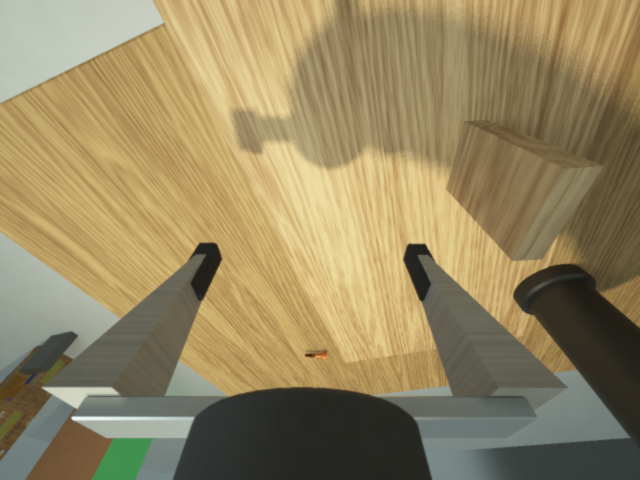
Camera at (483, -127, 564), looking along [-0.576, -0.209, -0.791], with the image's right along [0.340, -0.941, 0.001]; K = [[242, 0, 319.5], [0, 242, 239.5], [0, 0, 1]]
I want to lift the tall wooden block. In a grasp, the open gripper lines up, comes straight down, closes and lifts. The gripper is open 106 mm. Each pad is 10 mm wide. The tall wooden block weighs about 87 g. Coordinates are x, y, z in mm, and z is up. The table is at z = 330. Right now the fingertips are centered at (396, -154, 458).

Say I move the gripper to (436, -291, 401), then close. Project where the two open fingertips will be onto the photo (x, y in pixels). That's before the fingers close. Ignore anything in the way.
(429, 212) and (564, 213)

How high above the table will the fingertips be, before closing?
71 mm

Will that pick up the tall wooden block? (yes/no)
yes

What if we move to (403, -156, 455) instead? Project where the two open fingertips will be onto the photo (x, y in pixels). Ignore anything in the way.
(227, 240) and (413, 240)

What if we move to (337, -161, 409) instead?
(239, 265) and (360, 265)

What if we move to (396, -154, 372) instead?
(252, 186) and (376, 186)

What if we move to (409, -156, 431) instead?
(239, 209) and (406, 210)
